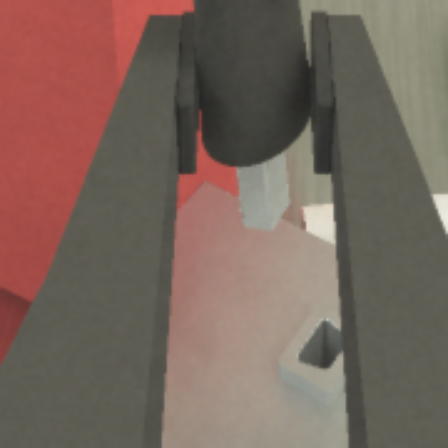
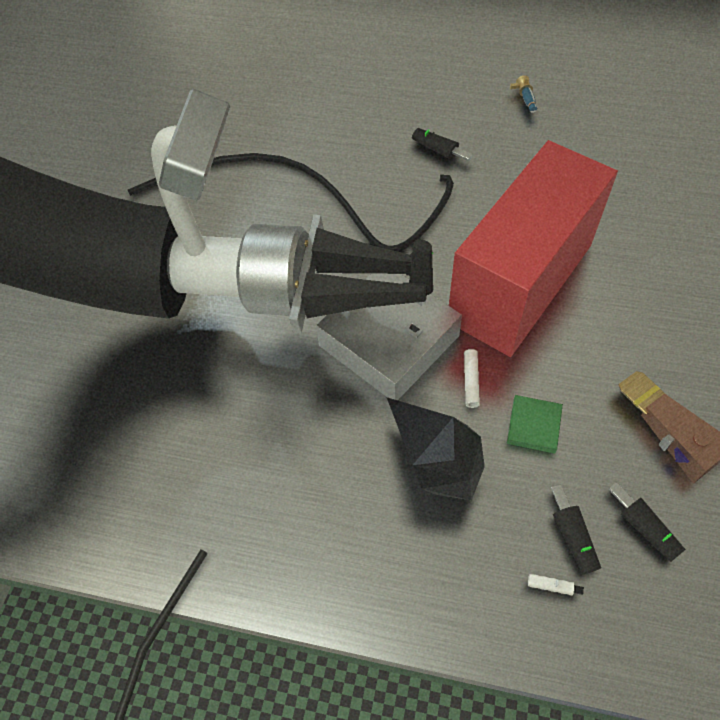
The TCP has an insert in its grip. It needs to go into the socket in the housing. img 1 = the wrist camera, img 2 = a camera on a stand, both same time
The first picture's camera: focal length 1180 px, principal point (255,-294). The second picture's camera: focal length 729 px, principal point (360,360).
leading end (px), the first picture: (268,211)
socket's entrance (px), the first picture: (324,345)
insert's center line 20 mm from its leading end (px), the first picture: (256,94)
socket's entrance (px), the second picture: (414,328)
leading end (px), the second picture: (420,302)
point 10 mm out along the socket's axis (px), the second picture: (414,320)
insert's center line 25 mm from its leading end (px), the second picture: (421,278)
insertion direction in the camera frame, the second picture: [0.04, 0.51, 0.86]
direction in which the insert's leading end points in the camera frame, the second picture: [0.04, 0.56, 0.82]
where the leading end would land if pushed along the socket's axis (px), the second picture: (419,320)
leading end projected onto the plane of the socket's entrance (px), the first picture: (269,327)

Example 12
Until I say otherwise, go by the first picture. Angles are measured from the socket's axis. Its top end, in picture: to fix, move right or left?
right

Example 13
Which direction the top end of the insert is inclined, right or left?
It is inclined to the left.

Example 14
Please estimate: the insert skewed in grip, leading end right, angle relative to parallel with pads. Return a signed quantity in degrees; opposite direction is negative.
5

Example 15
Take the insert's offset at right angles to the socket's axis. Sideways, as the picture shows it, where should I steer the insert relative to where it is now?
Further right

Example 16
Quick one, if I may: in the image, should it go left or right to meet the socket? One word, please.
right

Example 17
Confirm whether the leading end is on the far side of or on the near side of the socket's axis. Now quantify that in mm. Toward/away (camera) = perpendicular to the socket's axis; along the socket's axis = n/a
2.7 mm to the far side

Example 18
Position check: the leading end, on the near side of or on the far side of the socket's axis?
far side

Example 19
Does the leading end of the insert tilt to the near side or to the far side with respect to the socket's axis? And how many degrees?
1 degree to the far side

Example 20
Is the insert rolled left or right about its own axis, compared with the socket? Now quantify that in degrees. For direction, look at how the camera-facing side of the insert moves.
4 degrees right
